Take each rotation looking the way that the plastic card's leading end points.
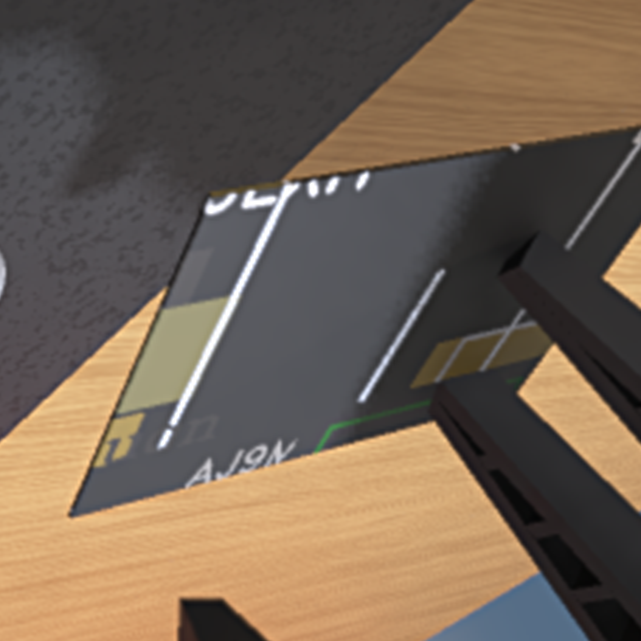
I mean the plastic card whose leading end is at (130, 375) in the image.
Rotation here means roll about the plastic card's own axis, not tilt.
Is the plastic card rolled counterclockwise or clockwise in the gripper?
clockwise

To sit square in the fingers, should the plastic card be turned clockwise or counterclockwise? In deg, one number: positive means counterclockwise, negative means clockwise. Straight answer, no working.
30
